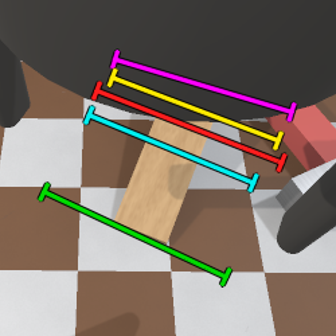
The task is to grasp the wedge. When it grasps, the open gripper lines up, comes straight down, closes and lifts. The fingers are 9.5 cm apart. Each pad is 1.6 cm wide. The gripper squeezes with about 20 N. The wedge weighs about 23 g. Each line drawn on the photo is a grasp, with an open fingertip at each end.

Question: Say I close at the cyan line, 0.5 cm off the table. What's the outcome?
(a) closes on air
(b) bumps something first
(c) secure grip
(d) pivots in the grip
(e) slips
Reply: c
